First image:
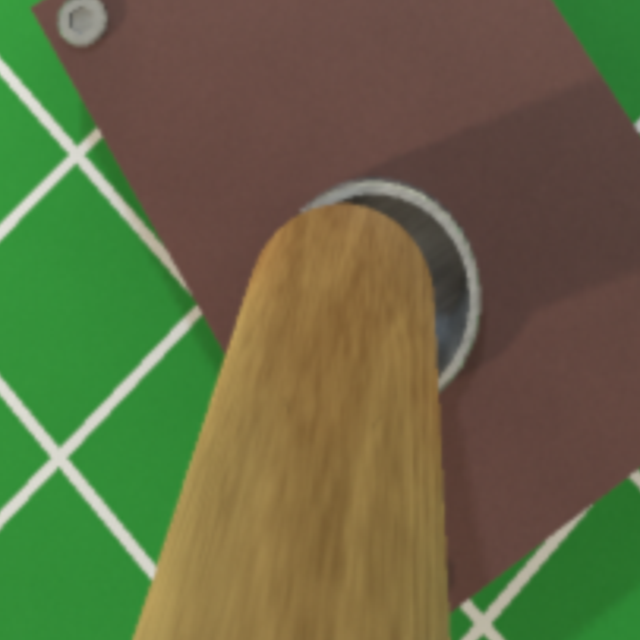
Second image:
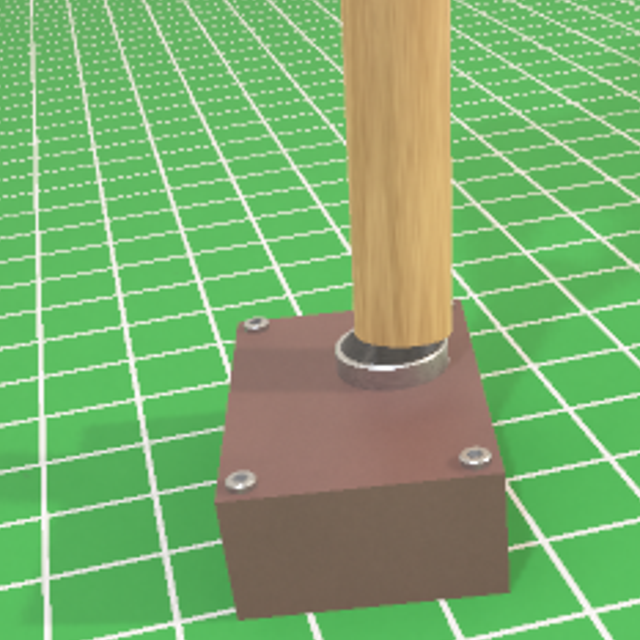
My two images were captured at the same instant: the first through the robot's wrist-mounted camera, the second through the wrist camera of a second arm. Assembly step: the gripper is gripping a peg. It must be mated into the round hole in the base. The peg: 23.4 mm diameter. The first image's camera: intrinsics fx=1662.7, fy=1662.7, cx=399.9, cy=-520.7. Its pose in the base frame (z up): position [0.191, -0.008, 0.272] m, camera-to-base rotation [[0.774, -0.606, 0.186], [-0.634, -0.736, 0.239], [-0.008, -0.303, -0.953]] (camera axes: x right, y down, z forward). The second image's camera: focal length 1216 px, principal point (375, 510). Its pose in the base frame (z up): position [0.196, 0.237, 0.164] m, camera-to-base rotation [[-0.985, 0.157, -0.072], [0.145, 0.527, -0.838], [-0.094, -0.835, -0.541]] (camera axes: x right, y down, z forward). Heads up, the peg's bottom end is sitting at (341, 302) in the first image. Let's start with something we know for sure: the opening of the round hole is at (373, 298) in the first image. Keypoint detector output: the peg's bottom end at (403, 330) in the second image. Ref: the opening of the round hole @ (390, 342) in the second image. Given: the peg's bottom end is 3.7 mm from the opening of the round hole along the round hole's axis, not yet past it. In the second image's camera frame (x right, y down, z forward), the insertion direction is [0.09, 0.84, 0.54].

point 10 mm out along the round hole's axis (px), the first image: (371, 311)
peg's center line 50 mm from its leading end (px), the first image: (320, 458)
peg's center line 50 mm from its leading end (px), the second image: (398, 115)
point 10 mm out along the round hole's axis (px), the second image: (386, 304)
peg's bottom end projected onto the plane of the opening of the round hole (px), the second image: (404, 344)
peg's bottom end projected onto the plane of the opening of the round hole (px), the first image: (342, 297)

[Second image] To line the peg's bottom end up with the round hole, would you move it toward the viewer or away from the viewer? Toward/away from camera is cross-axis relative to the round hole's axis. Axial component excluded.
away

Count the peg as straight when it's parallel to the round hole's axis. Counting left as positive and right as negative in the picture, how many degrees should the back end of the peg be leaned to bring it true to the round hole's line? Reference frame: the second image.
4°

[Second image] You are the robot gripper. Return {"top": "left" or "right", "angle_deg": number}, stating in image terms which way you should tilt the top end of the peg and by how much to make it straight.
{"top": "left", "angle_deg": 4}

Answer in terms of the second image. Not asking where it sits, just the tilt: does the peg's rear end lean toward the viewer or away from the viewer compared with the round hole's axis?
away

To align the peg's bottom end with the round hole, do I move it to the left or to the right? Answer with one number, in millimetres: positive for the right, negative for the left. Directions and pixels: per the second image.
-3.3

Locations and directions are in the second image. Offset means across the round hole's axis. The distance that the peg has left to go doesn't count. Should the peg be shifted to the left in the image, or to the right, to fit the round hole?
It should be shifted to the left.
